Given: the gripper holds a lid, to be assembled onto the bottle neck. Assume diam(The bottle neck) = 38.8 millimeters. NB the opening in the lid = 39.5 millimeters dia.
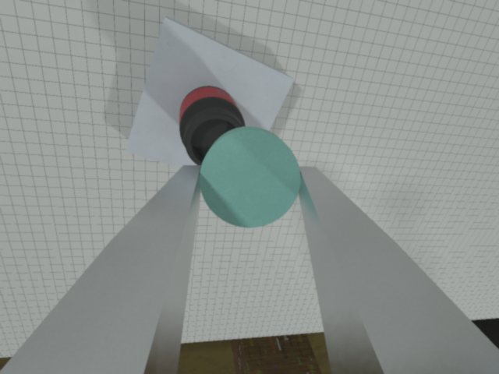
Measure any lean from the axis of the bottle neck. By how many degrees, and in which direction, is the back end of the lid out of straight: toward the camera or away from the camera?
17°, toward the camera
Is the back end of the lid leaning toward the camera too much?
Yes
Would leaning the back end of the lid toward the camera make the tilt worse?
Yes
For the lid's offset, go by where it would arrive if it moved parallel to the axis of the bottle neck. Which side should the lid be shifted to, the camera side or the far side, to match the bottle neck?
The far side, 3.3 mm.
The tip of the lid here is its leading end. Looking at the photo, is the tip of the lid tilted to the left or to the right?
To the right.
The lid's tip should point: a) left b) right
a
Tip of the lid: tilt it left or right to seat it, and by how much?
Left by 5°
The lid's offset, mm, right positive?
12.2 mm
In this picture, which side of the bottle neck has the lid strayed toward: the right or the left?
It has strayed toward the right.
